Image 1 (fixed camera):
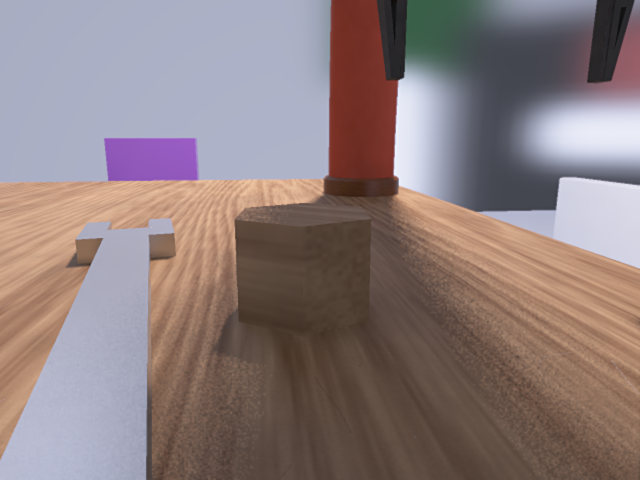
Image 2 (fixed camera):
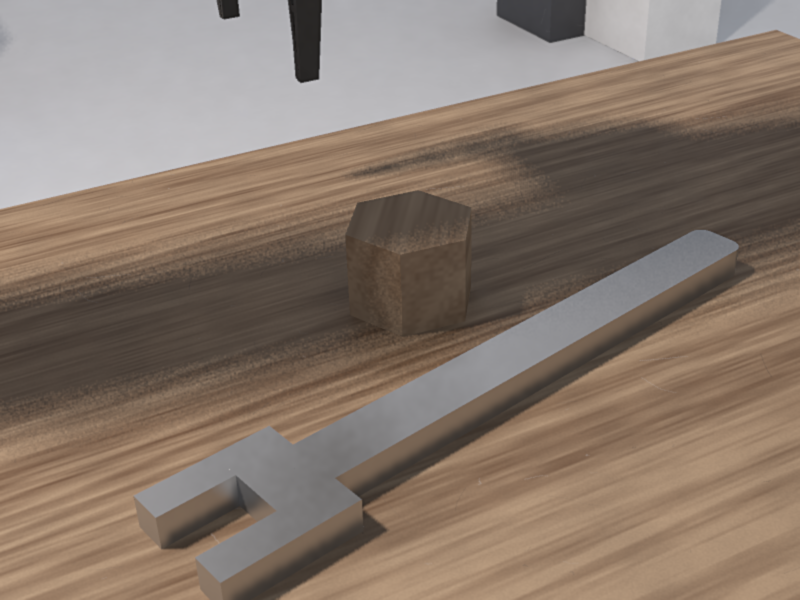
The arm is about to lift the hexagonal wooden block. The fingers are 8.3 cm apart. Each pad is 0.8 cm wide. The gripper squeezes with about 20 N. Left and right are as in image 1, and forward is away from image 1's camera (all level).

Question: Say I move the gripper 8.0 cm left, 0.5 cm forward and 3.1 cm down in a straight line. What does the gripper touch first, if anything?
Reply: Nothing
